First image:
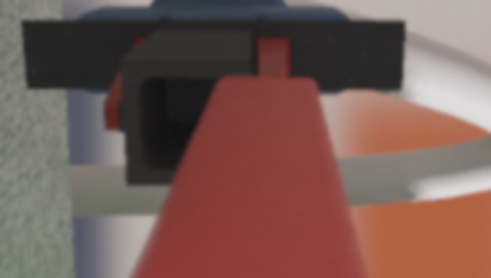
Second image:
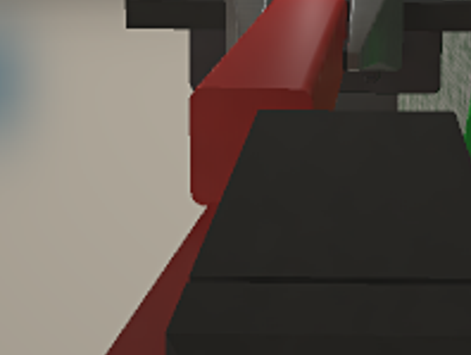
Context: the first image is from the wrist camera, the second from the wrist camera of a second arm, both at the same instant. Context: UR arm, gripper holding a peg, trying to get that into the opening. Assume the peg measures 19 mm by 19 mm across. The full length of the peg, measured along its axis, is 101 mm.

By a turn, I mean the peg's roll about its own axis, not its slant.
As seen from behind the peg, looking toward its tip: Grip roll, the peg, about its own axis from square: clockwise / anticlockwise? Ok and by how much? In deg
0 degrees
